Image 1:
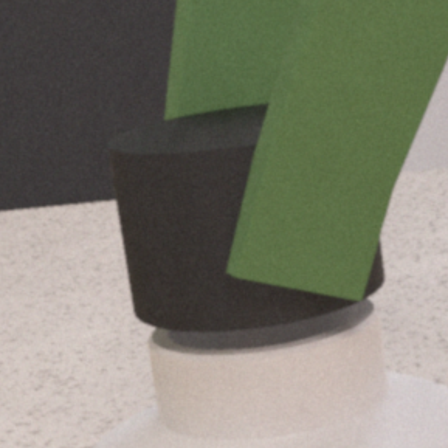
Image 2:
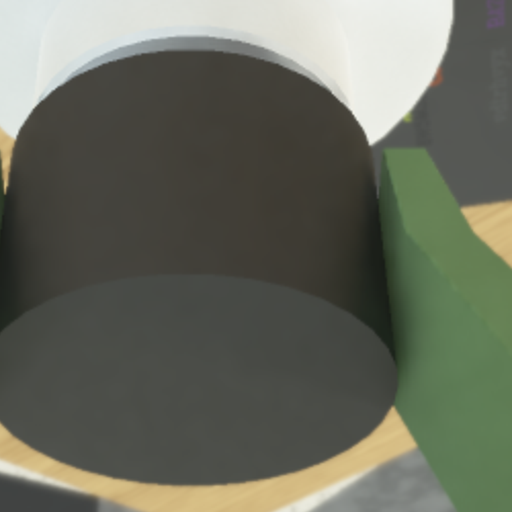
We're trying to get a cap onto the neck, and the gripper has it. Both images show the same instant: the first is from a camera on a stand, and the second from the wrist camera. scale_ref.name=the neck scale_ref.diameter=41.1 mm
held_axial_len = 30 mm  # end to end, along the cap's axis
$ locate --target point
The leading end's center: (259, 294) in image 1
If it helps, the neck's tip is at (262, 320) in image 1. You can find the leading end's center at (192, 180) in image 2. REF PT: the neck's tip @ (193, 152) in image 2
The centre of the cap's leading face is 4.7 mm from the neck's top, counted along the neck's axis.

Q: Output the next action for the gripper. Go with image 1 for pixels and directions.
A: It's lined up and straight, so push it straight on.
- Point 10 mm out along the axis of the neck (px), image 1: (254, 265)
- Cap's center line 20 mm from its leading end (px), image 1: (243, 183)
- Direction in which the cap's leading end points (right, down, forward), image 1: [0.14, 0.96, 0.23]
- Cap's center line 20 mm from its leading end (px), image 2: (190, 315)
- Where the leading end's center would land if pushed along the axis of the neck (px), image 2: (193, 151)
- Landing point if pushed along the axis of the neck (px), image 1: (263, 320)
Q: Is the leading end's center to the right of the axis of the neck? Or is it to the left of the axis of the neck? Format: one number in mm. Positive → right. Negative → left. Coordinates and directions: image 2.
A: -0.1
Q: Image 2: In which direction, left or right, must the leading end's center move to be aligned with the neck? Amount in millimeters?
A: 0.1 mm right
